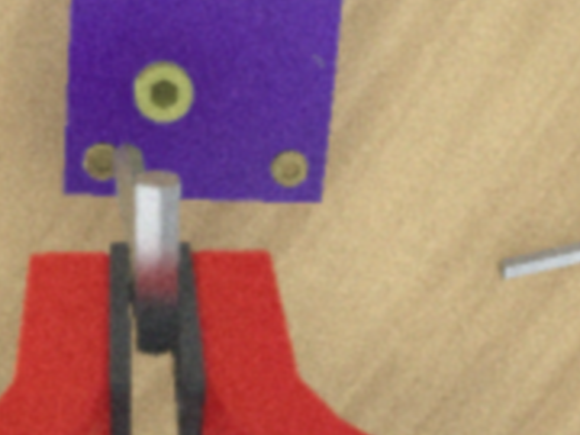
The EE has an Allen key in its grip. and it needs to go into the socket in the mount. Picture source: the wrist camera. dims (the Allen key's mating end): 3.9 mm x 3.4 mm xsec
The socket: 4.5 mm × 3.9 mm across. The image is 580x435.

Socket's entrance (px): (164, 94)
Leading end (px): (126, 156)
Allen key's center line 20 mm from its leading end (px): (138, 228)
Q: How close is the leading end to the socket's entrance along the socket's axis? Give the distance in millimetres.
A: Unclear from nearly end-on: probably 7 to 20 mm. A side view would settle it.
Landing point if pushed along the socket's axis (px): (125, 128)
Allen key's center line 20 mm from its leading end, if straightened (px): (130, 216)
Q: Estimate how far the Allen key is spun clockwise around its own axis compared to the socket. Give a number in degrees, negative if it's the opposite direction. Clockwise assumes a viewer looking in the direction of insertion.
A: -3
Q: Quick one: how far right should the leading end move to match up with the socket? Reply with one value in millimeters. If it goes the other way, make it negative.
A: 5.8
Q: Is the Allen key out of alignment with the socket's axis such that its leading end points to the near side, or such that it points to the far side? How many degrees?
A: 4° to the near side
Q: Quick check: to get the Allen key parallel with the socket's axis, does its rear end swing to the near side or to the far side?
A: Near side
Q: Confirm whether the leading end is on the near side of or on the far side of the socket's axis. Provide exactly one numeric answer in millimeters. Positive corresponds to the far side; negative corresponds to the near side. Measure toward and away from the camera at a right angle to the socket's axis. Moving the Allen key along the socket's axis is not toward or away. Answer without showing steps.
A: 4.0
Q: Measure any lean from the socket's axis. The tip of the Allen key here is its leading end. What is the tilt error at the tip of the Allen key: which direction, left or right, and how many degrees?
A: Left, 2°
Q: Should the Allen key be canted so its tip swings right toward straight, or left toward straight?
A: Right
